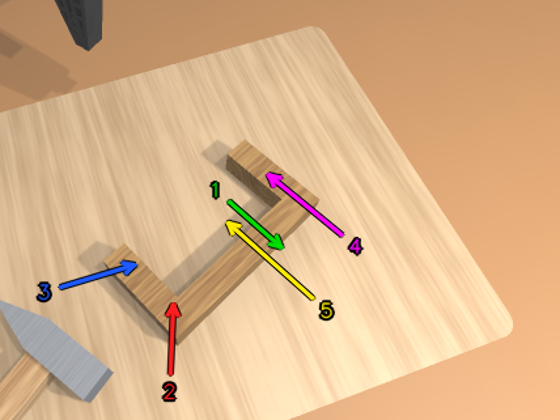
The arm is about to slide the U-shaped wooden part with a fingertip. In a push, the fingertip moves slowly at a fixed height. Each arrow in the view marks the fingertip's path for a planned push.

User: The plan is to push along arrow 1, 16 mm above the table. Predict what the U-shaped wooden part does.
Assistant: It slides, and turns clockwise by about 20° (seen from above).
